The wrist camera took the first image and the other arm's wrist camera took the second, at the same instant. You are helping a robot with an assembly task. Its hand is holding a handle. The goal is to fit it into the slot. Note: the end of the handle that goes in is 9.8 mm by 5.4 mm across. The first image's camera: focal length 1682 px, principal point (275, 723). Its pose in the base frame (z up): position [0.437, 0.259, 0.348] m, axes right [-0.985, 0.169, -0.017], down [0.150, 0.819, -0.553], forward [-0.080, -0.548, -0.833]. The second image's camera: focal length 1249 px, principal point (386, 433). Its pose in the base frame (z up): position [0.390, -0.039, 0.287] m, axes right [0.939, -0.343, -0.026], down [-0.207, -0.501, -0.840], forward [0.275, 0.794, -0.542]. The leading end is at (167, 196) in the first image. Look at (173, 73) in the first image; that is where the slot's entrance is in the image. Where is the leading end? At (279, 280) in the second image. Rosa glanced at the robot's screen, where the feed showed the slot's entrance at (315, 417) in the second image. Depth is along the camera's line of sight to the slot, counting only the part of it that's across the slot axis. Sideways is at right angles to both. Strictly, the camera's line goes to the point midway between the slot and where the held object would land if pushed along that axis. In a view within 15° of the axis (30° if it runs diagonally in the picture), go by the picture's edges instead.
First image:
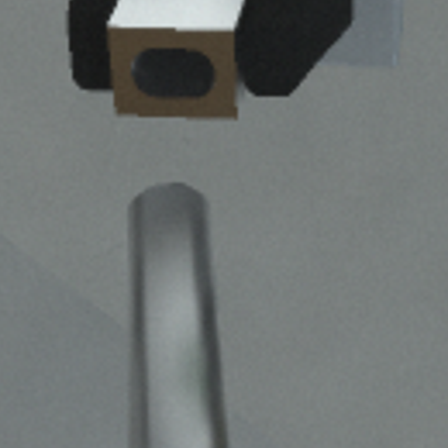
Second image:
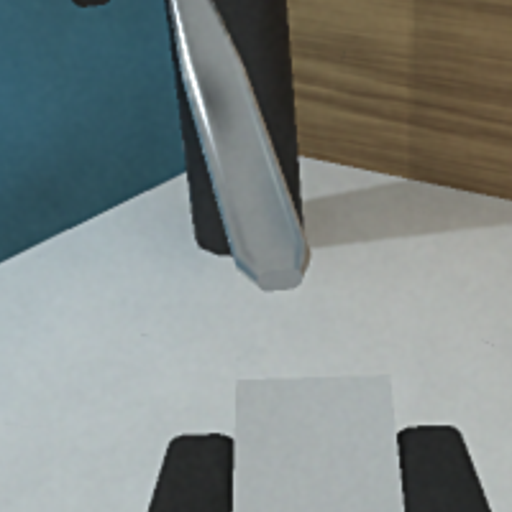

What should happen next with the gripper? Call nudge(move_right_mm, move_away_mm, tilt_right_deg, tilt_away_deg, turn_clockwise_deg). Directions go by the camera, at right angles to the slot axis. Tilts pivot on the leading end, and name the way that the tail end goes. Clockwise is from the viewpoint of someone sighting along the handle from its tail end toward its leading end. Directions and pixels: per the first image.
nudge(-4.3, -0.6, -10, 5, 4)
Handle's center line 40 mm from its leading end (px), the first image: (176, 385)
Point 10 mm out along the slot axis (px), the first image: (160, 109)
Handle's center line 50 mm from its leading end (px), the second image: (217, 84)
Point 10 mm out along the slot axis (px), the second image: (312, 357)
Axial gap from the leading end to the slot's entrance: 27.8 mm
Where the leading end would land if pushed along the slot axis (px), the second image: (281, 433)
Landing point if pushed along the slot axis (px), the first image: (203, 91)

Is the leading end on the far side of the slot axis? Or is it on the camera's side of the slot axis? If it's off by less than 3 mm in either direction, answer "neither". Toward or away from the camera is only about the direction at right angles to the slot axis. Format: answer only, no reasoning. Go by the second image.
neither

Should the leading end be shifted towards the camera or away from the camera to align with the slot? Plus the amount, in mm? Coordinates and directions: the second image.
Towards, 2.3 mm
